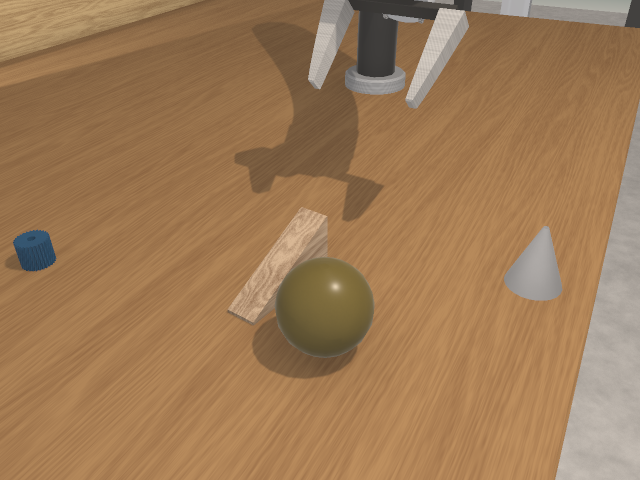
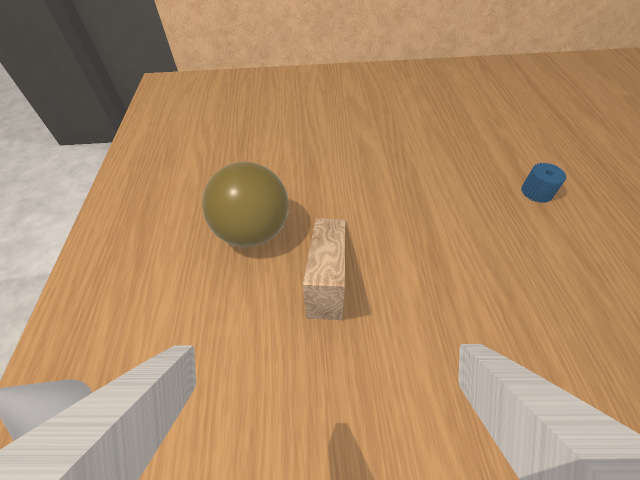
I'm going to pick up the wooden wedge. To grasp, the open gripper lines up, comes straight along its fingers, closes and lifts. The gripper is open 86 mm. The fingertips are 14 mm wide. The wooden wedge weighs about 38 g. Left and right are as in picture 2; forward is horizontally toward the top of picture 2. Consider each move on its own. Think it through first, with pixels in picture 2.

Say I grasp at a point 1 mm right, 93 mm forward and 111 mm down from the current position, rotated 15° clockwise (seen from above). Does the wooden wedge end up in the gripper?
Open fingertips: (271, 276) and (385, 301)
Their height above the table: 12 mm
Way in: clear.
The fingers overlap it by 36 mm from their tips.
Width at the pads: 30 mm
Once gripped, the pads press on it head-on.
Weight: about 38 g
Center of mass: (326, 268)
The pads can hold that.
Answer: Yes.

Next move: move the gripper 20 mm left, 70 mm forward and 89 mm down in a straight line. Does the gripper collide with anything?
Path of the gripper's tip: (326, 364) to (295, 303)
Height above the table: 123 mm to 34 mm
Nothing is in the way.
Answer: No.
